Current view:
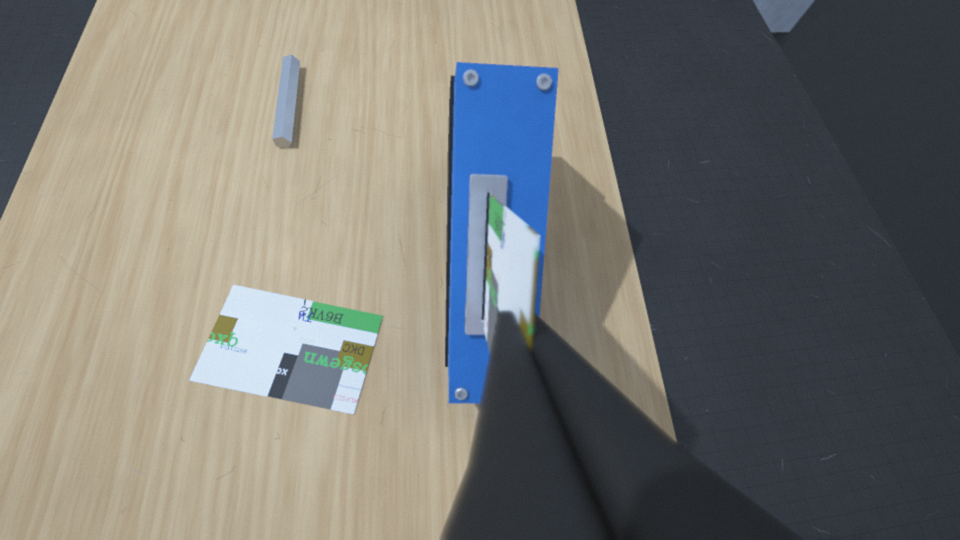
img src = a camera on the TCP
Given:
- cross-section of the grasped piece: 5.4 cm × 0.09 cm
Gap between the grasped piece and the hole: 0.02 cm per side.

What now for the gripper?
It's lined up and straight, so guide it straight in.
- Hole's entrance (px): (485, 259)
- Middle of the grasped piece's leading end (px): (488, 264)
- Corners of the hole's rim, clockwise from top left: (486, 195), (490, 195), (484, 318), (481, 318)
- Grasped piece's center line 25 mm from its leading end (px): (495, 282)
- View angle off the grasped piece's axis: 15°
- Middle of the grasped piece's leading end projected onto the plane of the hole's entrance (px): (485, 259)
